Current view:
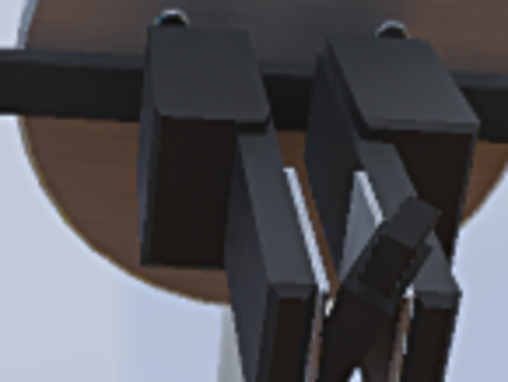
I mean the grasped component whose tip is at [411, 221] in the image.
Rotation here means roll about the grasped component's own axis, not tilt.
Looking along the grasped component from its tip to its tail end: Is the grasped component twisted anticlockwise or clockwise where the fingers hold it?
Clockwise
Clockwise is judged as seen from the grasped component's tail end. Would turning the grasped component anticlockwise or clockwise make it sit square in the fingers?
Clockwise
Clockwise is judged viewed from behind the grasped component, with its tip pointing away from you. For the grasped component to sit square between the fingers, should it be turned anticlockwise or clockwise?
Clockwise
